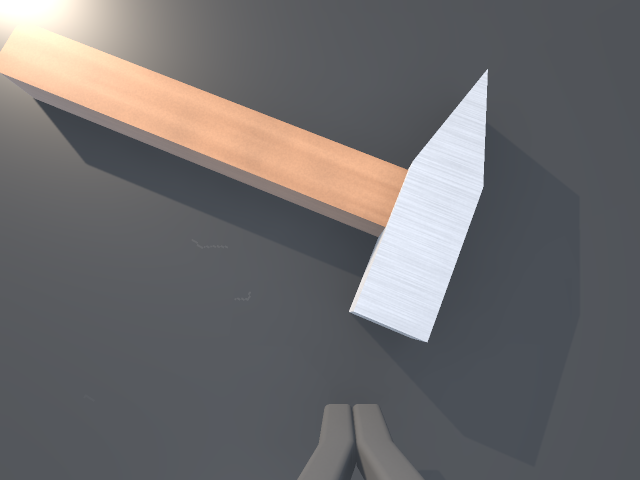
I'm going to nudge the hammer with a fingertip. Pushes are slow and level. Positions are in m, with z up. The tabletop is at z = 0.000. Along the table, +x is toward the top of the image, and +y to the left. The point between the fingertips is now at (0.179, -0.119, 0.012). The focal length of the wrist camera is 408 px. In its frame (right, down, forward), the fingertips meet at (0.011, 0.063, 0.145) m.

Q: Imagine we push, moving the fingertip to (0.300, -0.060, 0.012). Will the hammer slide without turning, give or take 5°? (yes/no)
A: no

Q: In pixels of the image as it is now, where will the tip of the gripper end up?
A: (204, 105)

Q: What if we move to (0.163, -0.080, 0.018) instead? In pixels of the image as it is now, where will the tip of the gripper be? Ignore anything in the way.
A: (239, 471)

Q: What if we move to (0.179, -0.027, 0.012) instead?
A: (96, 417)

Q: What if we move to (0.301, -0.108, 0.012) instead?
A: (322, 102)
